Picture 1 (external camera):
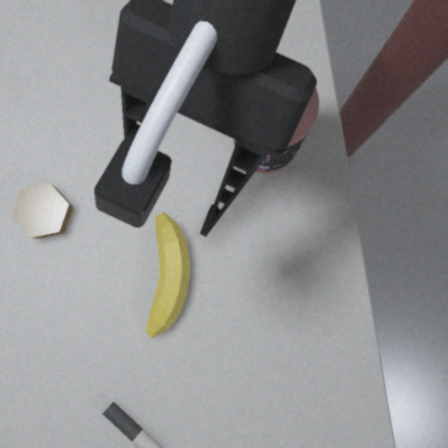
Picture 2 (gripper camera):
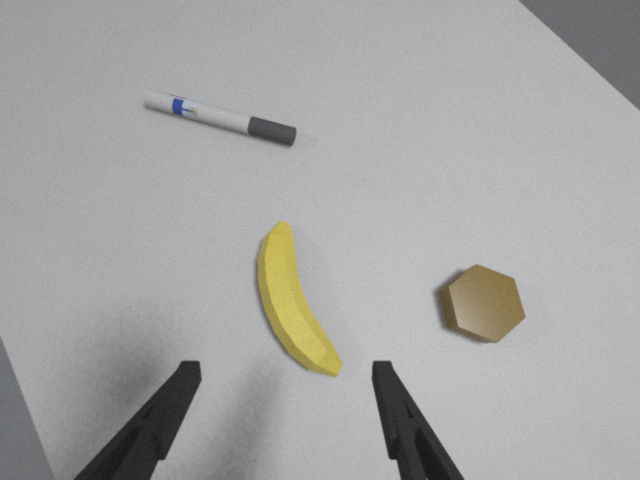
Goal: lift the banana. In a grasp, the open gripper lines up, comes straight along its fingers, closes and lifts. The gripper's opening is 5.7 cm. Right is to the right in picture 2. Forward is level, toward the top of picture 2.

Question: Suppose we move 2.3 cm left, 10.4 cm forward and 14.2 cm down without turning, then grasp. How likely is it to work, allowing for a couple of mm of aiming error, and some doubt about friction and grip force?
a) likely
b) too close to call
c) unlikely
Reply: c

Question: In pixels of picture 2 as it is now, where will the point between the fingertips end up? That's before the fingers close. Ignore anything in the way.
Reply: [276, 224]

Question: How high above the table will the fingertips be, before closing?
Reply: 1.1 cm
